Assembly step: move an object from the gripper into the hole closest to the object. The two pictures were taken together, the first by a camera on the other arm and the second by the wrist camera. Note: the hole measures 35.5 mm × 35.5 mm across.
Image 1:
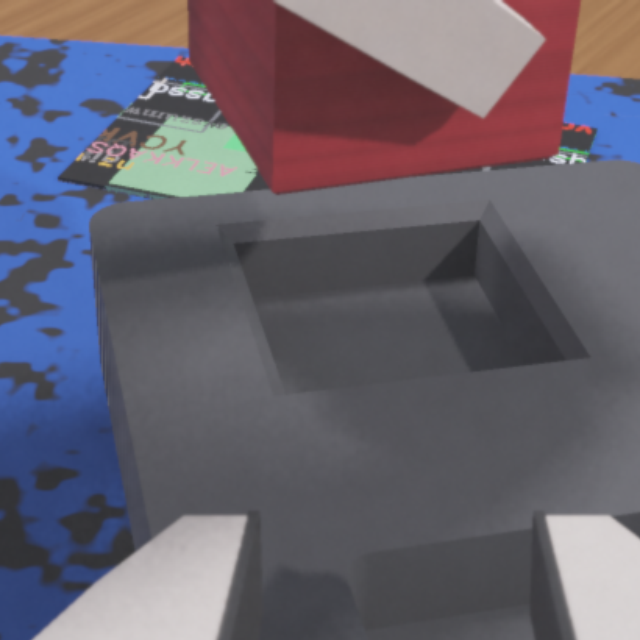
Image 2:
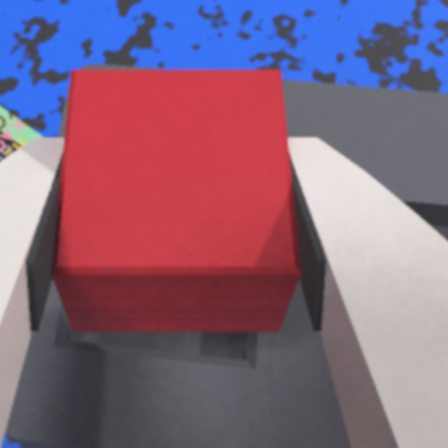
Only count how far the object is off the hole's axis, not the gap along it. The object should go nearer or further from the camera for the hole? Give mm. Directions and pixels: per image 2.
Further, 5.9 mm.

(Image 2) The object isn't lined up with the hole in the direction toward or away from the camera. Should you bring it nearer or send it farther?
Farther

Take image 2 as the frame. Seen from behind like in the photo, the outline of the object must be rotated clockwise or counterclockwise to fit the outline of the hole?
clockwise

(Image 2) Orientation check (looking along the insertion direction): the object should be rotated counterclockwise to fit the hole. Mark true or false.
False
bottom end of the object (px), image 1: [365, 112]
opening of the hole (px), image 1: [393, 287]
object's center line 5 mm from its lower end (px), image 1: [368, 72]
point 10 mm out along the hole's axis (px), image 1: [397, 220]
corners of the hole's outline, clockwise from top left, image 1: [233, 230], [480, 207], [570, 350], [286, 383]
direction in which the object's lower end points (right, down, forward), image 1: [-0.07, 0.80, 0.59]
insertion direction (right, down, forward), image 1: [-0.05, 0.81, 0.59]
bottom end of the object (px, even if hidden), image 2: [175, 236]
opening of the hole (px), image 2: [165, 259]
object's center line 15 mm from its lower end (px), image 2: [175, 199]
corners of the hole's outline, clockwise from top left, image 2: [95, 174], [255, 190], [246, 357], [65, 337]
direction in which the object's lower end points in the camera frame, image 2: [0.00, 0.58, 0.81]
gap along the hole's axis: 26.7 mm
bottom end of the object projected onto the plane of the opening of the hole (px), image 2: [176, 287]
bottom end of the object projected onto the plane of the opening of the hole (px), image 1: [357, 304]

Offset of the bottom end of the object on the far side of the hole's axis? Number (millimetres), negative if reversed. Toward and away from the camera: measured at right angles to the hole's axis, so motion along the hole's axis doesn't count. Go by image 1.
-4.4
